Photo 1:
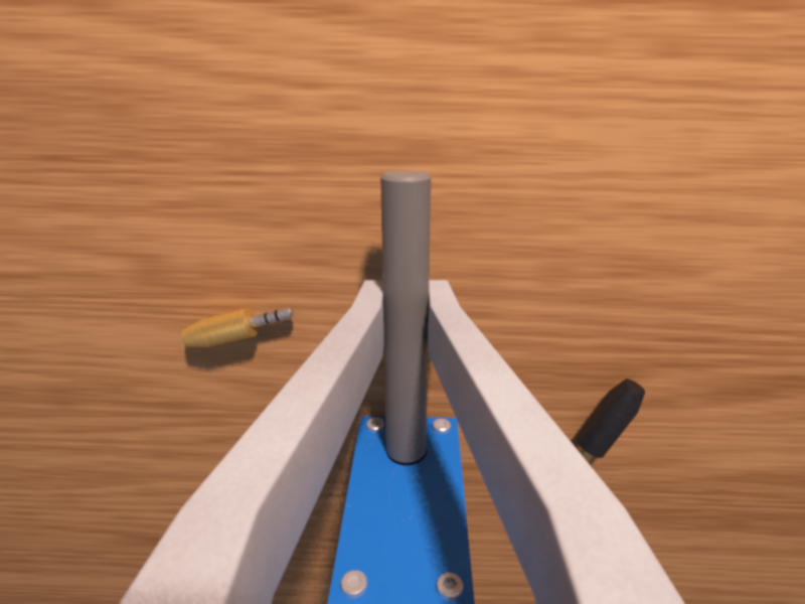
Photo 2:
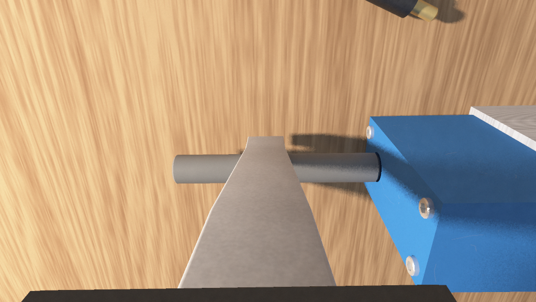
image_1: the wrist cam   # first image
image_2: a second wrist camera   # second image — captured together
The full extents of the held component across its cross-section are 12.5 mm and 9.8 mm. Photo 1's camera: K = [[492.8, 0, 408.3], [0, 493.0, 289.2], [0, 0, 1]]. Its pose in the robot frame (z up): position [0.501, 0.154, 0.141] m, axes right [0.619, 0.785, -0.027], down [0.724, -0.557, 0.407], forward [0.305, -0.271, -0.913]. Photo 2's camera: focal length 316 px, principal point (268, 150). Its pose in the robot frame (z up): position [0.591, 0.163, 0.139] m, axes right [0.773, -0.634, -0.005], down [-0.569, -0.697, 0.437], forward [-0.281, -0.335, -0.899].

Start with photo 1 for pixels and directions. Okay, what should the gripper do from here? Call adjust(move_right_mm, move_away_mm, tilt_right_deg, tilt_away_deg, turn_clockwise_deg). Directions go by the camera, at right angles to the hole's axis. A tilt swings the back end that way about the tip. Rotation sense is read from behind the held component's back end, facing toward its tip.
adjust(0.1, 0.1, 0, -1, 2)
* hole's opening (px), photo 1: (406, 450)
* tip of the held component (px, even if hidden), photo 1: (406, 450)
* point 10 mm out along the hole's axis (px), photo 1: (406, 425)
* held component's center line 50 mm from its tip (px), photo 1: (406, 307)
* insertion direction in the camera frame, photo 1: [0.00, 0.91, 0.41]
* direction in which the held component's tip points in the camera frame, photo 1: [0.00, 0.92, 0.40]
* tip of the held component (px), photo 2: (375, 167)
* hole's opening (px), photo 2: (376, 166)
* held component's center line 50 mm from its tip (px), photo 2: (259, 168)
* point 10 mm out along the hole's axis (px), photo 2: (352, 167)
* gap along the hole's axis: 0.2 mm
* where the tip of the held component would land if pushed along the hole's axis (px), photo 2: (376, 167)
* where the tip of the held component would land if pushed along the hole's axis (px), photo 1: (406, 450)
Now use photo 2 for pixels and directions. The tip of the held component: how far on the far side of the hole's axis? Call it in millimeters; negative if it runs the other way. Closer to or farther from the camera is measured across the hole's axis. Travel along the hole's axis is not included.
0.0
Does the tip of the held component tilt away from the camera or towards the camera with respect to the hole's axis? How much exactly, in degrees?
towards, 1°
